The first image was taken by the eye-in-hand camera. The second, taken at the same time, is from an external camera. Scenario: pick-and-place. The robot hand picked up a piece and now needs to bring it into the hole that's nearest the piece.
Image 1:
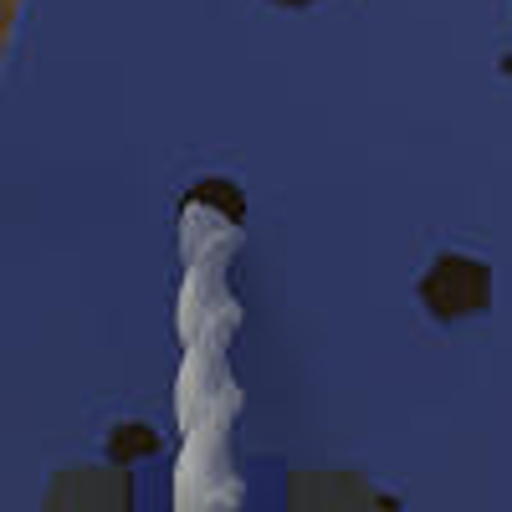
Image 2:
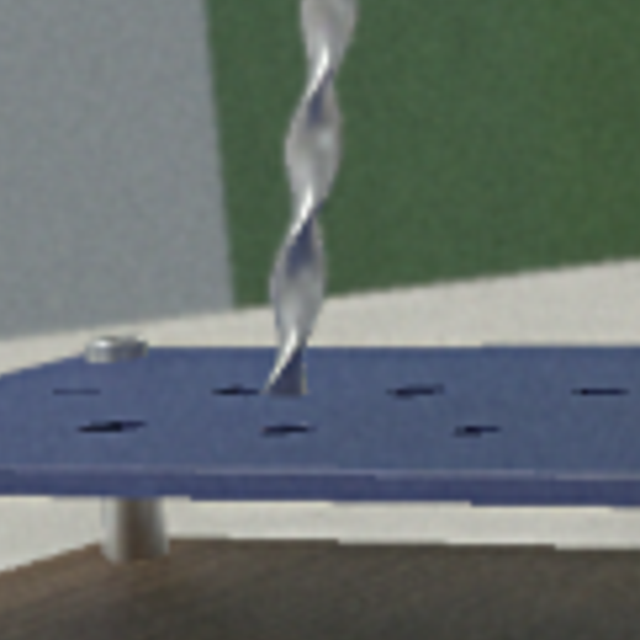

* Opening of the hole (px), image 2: (289, 428)

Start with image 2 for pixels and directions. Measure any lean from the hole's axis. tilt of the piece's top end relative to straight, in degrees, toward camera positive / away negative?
+4°

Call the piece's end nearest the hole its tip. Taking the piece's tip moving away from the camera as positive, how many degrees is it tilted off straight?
4°
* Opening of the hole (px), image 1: (213, 213)
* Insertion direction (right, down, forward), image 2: [0.10, 0.99, 0.10]
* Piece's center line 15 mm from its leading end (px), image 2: (310, 172)
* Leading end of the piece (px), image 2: (285, 393)

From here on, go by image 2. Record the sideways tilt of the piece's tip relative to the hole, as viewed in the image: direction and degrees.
Left, 12°

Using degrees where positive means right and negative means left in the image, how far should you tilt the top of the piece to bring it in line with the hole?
-12°
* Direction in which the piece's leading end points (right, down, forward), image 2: [-0.11, 0.98, 0.17]
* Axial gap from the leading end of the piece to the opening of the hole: 2 mm
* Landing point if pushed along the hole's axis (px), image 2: (289, 428)
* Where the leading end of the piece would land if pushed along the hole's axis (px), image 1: (211, 212)
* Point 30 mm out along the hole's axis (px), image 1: (213, 358)
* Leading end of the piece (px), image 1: (211, 222)
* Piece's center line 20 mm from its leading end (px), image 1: (210, 393)

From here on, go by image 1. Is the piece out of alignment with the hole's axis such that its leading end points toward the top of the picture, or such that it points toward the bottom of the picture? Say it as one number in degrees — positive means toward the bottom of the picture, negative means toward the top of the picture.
-13
